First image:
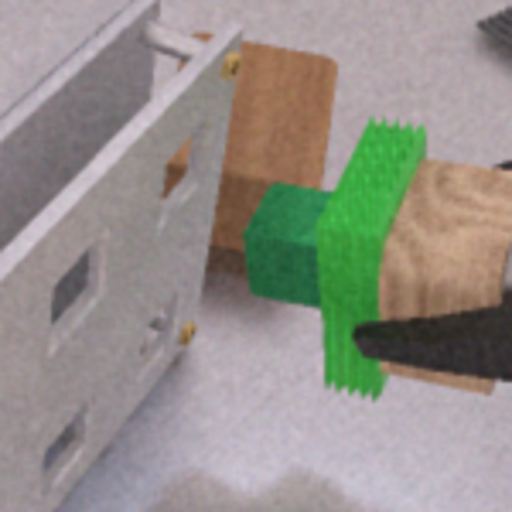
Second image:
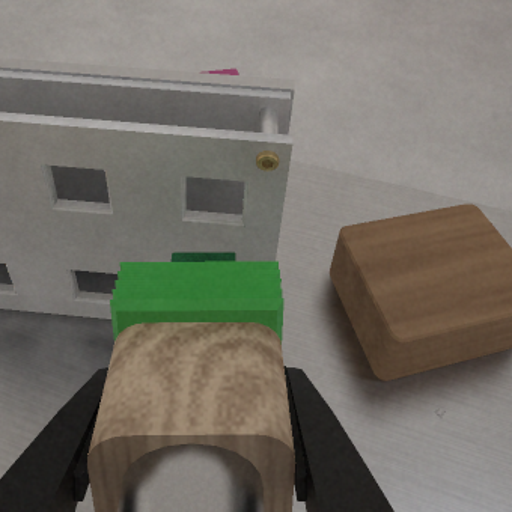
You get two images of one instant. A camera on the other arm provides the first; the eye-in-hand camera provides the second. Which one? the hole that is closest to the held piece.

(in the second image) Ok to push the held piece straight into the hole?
Not yet. Tilt the held piece's back end 3.4 degrees to the left and 13.7 degrees further from the camera, pivoting on its tip. Twist it 2.7 degrees clockwise, as seen from its back end. Move the held piece 7.0 mm nearer to the camera. Then guide it straight in.
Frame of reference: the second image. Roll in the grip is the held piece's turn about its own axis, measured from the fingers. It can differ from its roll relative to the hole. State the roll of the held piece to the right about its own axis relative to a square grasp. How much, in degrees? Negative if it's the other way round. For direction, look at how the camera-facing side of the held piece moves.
-0.1
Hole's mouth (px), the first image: (185, 172)
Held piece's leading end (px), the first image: (260, 237)
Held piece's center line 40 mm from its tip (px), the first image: (472, 278)
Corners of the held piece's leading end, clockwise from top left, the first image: (271, 183), (277, 242), (249, 291), (242, 233)
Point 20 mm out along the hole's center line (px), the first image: (282, 215)
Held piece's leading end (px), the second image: (204, 275)
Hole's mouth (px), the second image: (213, 202)
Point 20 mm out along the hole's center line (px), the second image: (204, 269)
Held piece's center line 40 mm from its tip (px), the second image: (195, 451)
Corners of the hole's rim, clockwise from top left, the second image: (183, 178), (244, 183), (241, 224), (184, 219)
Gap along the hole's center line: 17.0 mm
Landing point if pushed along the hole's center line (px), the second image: (212, 219)
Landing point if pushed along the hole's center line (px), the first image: (180, 201)
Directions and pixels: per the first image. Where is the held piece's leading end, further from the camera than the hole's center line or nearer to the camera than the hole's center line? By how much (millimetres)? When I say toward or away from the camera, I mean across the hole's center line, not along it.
Further, 4.7 mm
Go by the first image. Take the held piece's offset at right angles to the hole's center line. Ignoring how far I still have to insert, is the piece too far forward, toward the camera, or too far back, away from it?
It's too far back.
